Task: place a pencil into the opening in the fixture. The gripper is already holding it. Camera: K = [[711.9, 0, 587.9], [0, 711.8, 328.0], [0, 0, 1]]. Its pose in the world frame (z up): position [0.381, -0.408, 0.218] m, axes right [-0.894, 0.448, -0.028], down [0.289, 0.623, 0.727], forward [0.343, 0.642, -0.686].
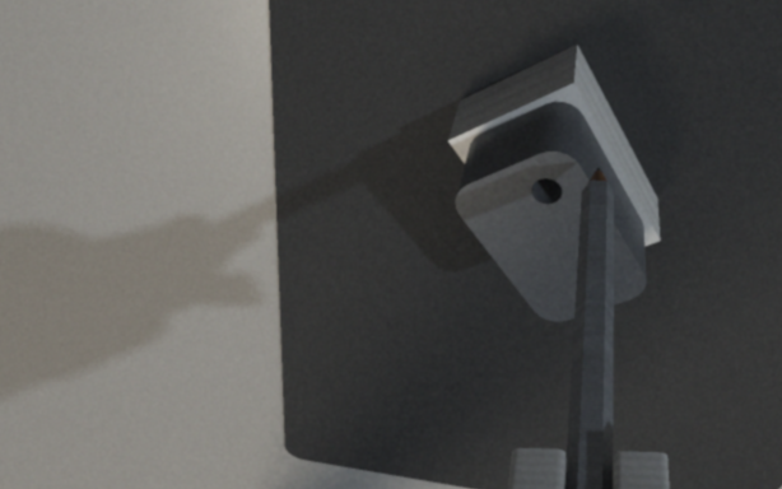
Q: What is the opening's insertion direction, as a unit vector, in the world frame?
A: [0.00, 0.00, -1.00]
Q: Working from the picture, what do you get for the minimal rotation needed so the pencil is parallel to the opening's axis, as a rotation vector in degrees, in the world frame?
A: [0, 0, 0]
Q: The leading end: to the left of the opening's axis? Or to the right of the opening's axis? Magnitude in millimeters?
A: 13.6 mm right
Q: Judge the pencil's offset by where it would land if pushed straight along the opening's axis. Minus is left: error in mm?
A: 13.6 mm
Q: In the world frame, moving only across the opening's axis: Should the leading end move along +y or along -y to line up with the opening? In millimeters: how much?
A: 4.8 mm +y
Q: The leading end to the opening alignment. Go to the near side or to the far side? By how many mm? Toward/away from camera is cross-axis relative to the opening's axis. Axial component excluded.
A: 13.8 mm to the far side
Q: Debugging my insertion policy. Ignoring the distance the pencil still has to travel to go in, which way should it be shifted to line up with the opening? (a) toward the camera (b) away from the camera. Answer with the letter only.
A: b
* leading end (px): (598, 169)
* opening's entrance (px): (546, 191)
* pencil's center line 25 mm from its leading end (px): (596, 228)
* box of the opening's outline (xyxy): [531, 178, 562, 204]
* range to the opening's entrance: 20.6 cm
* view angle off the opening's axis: 36°
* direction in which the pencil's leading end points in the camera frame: [0.03, -0.73, 0.69]
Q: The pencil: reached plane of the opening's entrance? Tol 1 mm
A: no
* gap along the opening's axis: 7.3 mm
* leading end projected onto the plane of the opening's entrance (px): (599, 153)
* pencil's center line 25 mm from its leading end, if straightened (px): (596, 228)
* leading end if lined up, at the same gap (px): (545, 207)
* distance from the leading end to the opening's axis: 19.4 mm
